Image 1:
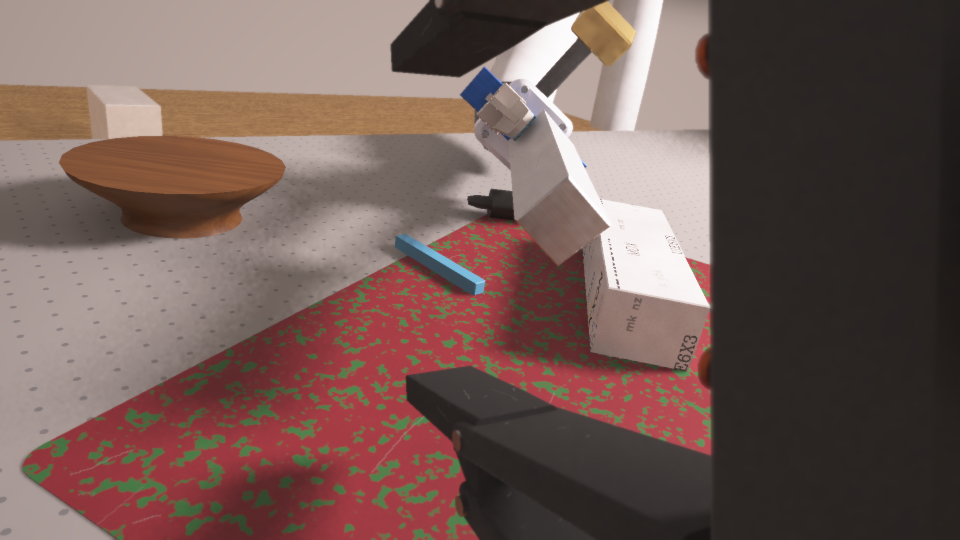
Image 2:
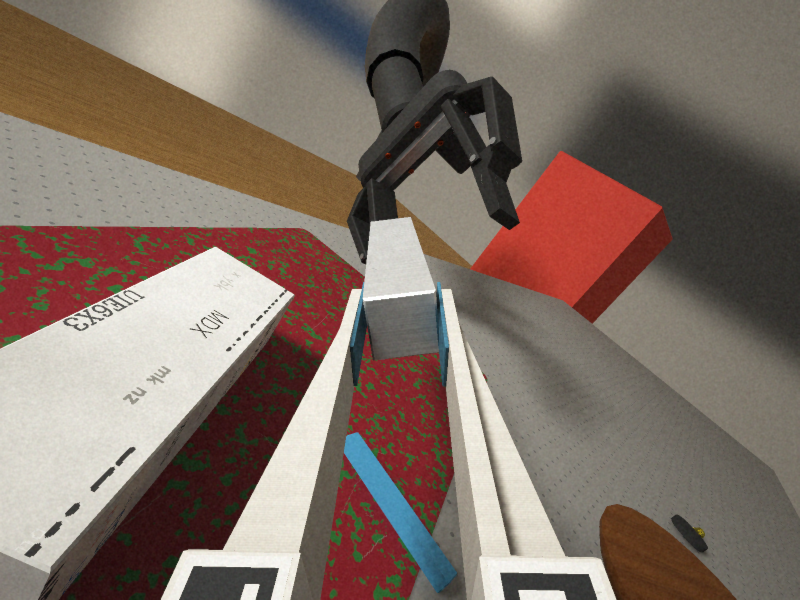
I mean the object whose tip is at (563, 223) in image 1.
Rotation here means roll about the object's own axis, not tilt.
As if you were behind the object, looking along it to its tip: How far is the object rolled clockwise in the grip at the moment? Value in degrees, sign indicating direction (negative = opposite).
-6
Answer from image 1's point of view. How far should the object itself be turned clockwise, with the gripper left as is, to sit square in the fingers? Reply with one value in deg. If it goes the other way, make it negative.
-6
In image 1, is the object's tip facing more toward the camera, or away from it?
toward
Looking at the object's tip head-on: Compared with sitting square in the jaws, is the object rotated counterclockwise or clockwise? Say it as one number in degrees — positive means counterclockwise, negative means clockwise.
-6
